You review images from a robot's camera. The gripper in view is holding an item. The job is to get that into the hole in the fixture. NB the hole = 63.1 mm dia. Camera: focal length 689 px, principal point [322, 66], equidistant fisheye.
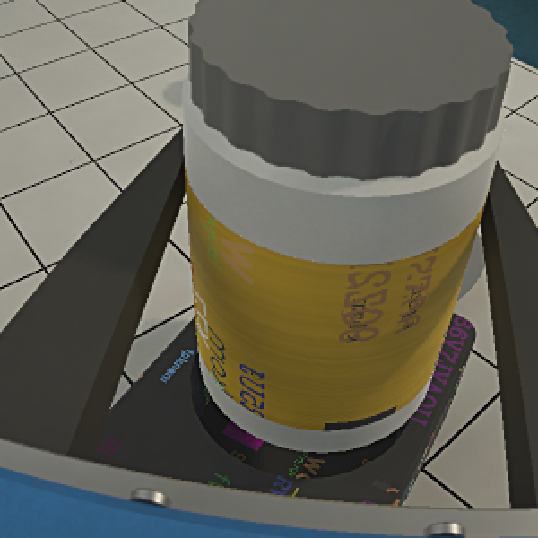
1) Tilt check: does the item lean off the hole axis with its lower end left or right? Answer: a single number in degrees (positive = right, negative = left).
0
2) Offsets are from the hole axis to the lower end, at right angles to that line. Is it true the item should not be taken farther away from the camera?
No
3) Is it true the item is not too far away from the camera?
Yes
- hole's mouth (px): [303, 379]
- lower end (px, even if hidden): [316, 356]
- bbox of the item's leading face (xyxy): [207, 279, 423, 448]
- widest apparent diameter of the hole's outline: 225 px
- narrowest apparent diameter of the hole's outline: 180 px
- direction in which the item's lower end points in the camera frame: [-0.07, 0.87, 0.49]
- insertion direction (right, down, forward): [-0.07, 0.87, 0.49]
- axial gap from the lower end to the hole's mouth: 14.9 mm
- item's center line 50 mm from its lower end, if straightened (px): [331, 217]
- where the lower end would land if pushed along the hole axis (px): [312, 387]
